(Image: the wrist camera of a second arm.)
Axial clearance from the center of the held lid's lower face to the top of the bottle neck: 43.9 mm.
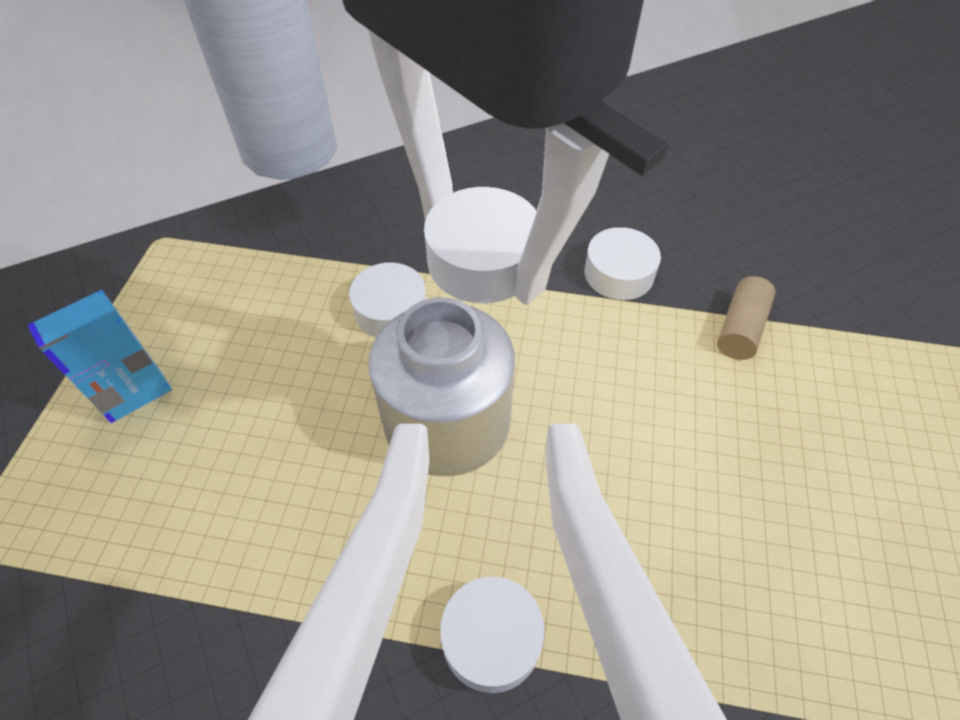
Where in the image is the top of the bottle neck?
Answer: (439, 329)

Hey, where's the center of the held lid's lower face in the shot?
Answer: (483, 261)

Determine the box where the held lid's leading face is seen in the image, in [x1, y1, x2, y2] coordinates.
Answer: [428, 222, 537, 303]

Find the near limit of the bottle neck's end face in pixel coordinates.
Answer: (440, 364)

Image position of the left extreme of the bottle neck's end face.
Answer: (397, 331)

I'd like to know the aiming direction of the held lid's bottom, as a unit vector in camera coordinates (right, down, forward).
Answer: [-0.01, 0.56, 0.83]

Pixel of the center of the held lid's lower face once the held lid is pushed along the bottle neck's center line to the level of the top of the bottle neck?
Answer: (482, 323)

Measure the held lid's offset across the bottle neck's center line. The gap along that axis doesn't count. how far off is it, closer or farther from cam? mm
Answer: farther, 2.8 mm

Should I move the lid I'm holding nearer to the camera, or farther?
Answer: I should move it nearer.

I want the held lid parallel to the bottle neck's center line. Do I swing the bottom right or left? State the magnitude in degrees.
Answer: 0°

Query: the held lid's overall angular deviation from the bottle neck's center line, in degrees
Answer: 0
